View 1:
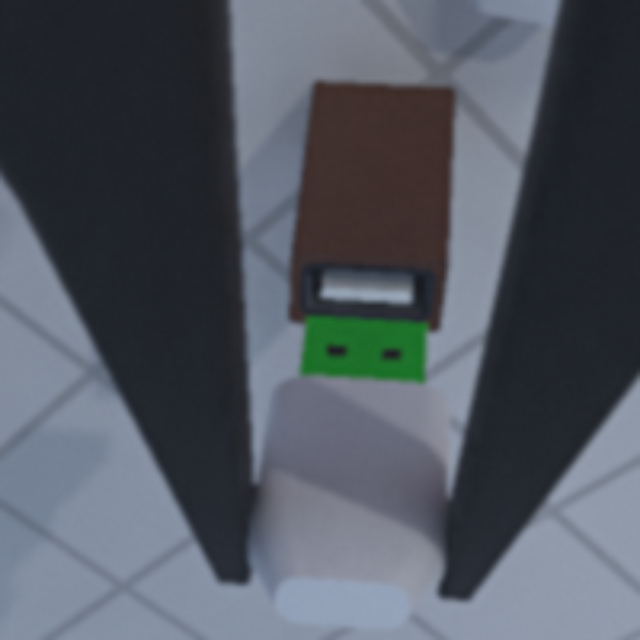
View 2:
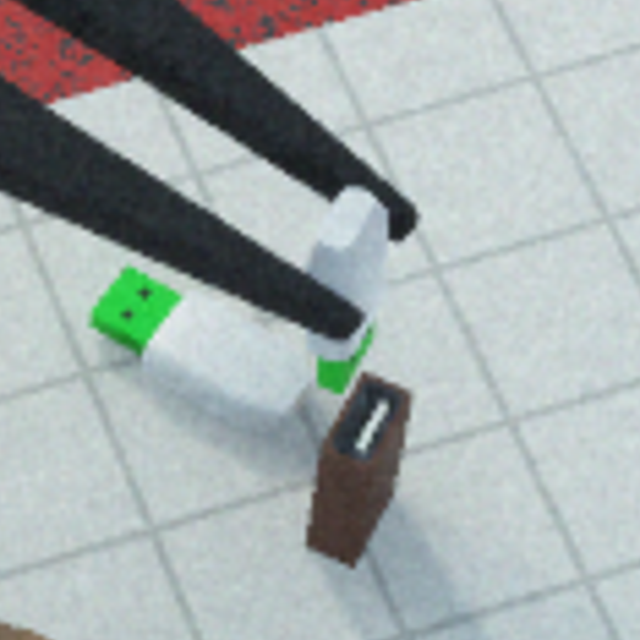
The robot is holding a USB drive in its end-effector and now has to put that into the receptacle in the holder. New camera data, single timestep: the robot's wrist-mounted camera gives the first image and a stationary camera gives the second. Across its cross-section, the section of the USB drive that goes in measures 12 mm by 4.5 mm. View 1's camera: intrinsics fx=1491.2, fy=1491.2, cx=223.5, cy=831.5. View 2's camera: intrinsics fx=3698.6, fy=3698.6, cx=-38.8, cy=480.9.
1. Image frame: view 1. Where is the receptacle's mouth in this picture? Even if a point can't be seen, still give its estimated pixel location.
x=366, y=292

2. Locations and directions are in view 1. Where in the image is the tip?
x=365, y=338

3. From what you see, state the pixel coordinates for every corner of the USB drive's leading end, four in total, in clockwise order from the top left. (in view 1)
x=306, y=314, x=428, y=321, x=423, y=361, x=304, y=353

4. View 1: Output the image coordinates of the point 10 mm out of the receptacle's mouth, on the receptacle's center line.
x=361, y=355

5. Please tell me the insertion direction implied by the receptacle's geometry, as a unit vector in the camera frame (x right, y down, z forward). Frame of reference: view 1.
[0.11, -0.84, 0.53]

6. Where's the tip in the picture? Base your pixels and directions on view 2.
x=345, y=361

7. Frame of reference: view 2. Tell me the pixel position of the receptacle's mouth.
x=367, y=421

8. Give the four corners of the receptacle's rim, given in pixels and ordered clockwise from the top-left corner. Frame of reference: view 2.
x=368, y=384, x=399, y=397, x=365, y=459, x=335, y=445

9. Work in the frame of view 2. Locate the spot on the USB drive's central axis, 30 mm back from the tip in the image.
x=346, y=249

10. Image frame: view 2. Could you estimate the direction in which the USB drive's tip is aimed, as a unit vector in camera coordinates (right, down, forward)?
[0.08, 0.53, 0.84]

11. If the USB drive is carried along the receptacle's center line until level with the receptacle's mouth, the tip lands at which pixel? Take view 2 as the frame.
x=338, y=407

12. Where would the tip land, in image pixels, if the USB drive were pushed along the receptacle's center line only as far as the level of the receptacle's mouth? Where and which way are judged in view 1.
x=372, y=251

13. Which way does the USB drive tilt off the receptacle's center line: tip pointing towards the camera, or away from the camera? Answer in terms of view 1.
away

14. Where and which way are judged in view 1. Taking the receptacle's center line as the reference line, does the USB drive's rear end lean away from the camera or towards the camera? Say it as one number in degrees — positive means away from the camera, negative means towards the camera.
-5

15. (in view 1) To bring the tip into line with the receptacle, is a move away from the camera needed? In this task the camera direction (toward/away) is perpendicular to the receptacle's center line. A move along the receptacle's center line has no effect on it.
yes

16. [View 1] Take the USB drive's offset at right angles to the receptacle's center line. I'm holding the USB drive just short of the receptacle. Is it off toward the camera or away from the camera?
It's off toward the camera.

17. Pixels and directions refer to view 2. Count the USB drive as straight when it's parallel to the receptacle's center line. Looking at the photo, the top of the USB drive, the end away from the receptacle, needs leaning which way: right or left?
right

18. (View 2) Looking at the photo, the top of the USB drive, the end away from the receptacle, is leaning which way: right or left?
left
